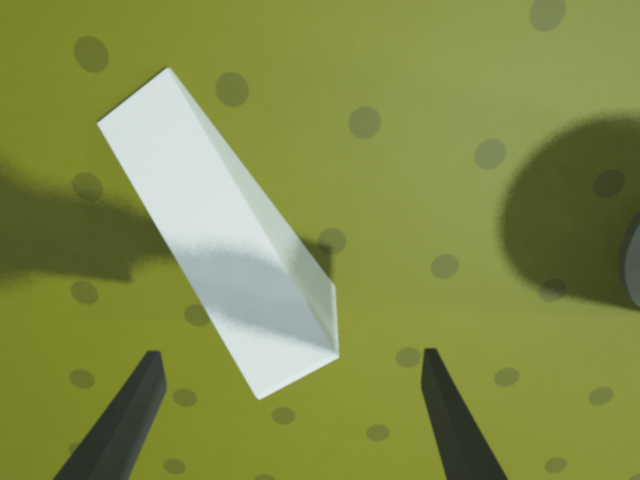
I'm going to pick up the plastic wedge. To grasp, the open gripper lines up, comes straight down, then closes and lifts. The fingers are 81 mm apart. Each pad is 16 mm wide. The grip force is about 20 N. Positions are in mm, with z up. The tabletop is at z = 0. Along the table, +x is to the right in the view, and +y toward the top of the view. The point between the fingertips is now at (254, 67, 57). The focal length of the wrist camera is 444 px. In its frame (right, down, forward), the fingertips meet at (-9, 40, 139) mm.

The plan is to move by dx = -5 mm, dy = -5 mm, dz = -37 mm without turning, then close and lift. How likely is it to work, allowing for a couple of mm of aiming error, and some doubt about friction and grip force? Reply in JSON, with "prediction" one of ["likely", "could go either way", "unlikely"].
{"prediction": "likely"}

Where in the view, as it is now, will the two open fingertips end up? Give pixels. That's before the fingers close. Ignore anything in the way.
(183, 315) and (389, 313)

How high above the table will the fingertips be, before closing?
21 mm

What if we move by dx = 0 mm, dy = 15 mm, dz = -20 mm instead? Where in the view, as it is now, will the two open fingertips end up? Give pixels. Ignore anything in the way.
(176, 294) and (413, 291)

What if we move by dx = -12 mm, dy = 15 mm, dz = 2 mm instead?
(112, 331) and (386, 328)

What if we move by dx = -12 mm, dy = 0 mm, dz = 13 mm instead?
(107, 399) and (390, 397)
